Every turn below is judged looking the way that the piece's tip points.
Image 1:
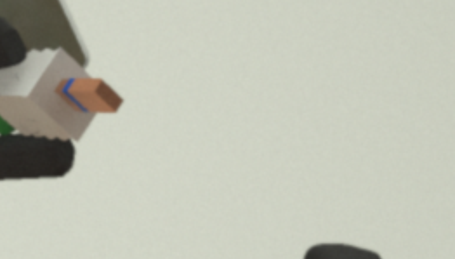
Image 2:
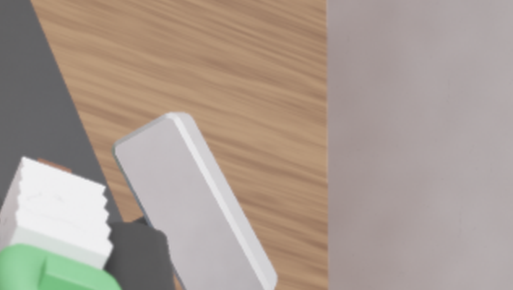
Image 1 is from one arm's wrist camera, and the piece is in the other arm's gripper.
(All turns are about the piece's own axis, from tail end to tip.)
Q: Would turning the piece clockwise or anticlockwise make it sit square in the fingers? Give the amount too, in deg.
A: 21° anticlockwise
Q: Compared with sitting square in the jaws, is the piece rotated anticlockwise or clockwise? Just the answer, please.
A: Clockwise
